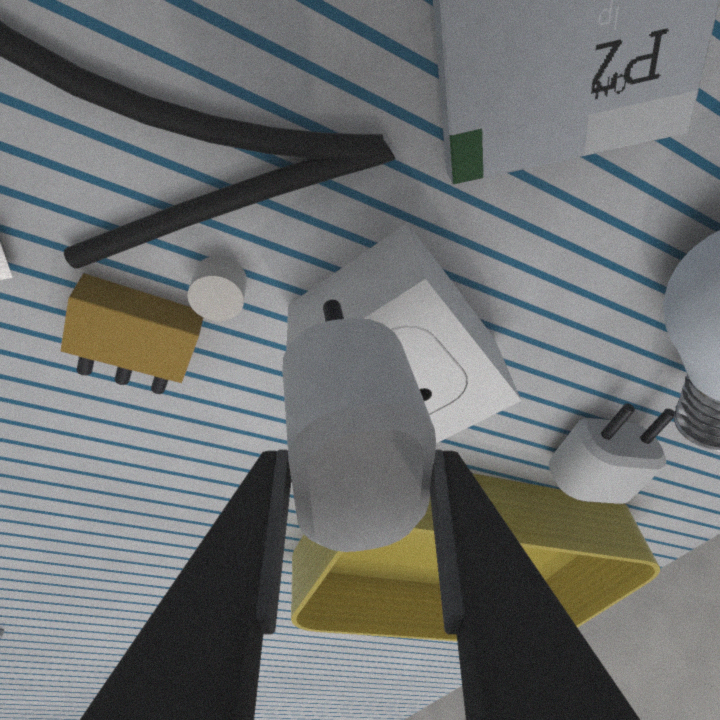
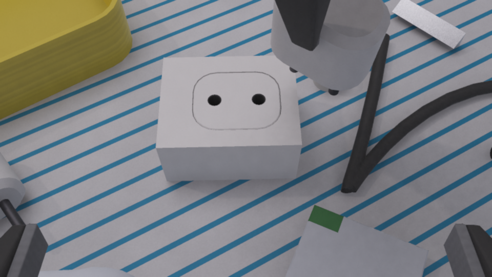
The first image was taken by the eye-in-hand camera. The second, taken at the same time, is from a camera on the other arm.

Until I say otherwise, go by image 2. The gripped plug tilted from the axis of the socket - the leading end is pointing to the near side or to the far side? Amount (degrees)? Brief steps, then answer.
Leading end at (313, 80)
30 mm back along its center line: (324, 36)
If it were straight, that would be at (323, 29)
The difference has a component of 6.6 px to the near side
At about 2.06 px/mm, that's 6.6 / 2.06 = 3.2 mm
Its back end leans asin(3.2 / 30) = 6° that way, so its leading end points to the far side
Answer: Far side, 6 degrees

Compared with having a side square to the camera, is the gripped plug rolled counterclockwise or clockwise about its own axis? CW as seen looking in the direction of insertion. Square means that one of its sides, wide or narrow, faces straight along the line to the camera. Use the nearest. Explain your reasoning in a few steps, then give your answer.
Across its leading end, its midline runs from (290, 66) to (337, 94)
Square to the camera, that would run from (286, 74) to (341, 86)
So it's rolled about 20° clockwise
Answer: Clockwise

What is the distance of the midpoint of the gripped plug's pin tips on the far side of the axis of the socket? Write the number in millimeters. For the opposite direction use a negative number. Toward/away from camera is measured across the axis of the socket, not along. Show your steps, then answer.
Image 2: leading end at (313, 80), socket at (236, 99)
Image 1: leading end at (333, 338), socket at (405, 378)
Let g be the gap along the axis, d the offset away from image 2's camera, and s the offset to the right in image 2
s ≈ 31.8 mm
In image 2 it looks 6.9 mm out along the axis: 0.58 g + 0.81 d - 0.11 s = 6.9
In image 1 it looks -15.6 mm across the axis (right is positive): -0.95 d - 0.31 s = -15.6
Solving: g = 9.5 mm, d = 6.0 mm
Answer: 6.0

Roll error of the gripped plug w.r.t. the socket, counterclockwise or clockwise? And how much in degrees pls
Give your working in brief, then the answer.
Across its leading end, its midline runs from (290, 66) to (337, 94)
Matched to the socket, that would run from (285, 80) to (341, 79)
So it's rolled about 36° clockwise
Answer: Clockwise, 36 degrees

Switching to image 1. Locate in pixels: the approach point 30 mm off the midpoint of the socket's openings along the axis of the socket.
(423, 459)

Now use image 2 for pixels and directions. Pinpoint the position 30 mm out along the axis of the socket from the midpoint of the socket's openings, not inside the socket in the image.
(234, 53)

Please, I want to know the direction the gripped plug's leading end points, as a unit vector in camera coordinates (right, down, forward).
[0.00, 0.42, 0.91]

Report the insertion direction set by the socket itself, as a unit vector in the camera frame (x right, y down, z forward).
[0.01, 0.51, 0.86]

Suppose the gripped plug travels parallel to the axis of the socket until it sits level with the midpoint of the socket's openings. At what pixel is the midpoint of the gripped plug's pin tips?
(311, 93)

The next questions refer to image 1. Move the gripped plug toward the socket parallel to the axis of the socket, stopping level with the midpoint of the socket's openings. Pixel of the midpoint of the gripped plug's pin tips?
(331, 316)

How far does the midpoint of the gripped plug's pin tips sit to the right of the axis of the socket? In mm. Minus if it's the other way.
-18.0
